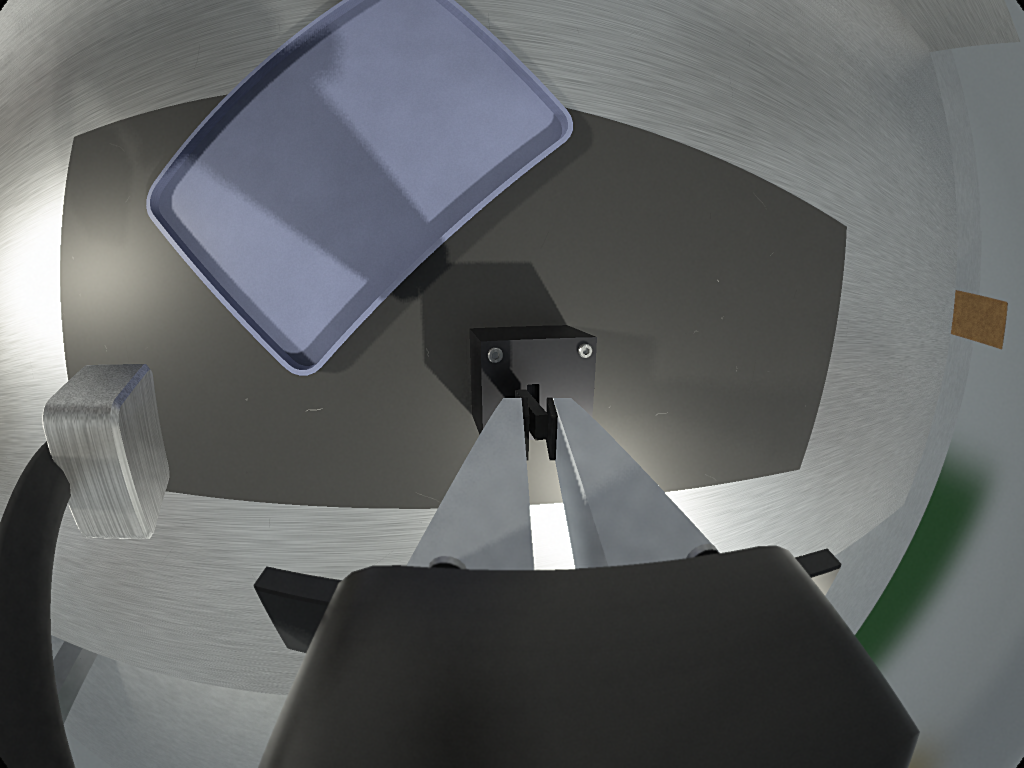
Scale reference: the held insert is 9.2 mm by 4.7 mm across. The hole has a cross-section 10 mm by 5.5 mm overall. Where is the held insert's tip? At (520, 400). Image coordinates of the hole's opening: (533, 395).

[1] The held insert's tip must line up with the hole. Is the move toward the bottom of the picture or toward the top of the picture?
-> Up

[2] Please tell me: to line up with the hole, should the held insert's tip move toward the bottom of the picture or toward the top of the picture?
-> Up

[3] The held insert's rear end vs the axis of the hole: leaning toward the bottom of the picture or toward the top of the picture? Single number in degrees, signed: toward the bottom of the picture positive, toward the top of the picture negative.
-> 0

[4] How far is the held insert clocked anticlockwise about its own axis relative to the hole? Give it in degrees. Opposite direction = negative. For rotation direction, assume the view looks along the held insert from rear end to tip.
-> 0

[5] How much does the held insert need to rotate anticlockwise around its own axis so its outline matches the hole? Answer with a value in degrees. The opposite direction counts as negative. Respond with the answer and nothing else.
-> 0

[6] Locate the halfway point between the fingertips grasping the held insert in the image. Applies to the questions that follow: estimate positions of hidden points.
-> (536, 418)

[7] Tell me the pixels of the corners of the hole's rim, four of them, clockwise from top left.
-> (526, 384), (539, 383), (539, 406), (526, 407)

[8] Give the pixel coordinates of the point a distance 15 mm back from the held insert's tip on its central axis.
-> (530, 413)

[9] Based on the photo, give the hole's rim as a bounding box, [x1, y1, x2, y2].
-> [526, 383, 539, 407]

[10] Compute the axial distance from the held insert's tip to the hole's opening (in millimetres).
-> 3

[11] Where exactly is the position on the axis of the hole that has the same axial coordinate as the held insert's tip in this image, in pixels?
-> (534, 397)

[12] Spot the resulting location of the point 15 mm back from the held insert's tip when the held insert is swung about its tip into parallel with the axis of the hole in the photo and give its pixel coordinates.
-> (530, 413)

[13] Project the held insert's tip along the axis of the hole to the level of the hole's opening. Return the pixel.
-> (518, 398)
